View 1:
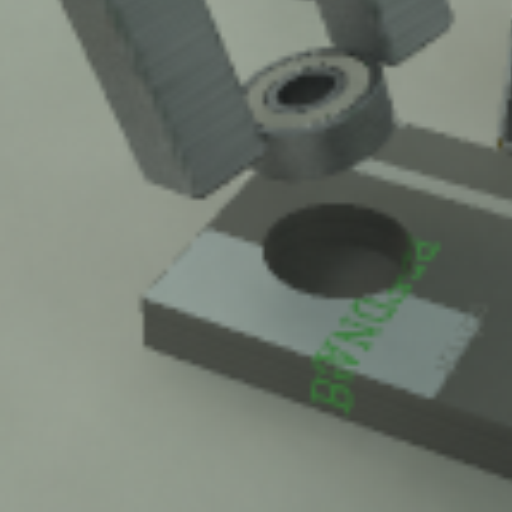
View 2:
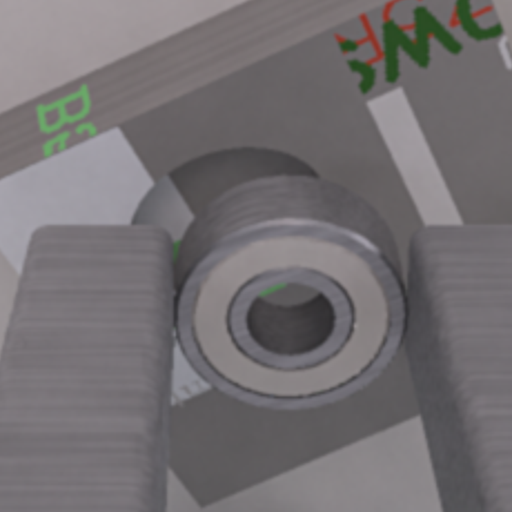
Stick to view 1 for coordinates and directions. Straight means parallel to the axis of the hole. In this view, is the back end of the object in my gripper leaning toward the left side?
Yes

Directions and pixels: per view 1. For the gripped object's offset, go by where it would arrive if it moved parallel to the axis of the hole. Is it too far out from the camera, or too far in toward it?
Too far out from the camera, 5.8 mm.

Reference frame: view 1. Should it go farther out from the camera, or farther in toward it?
Farther in toward the camera, 5.8 mm.

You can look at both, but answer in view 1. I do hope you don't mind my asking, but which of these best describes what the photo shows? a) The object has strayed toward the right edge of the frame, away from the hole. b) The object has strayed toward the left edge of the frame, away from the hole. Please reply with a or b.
b

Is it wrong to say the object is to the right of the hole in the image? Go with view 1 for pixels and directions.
Yes
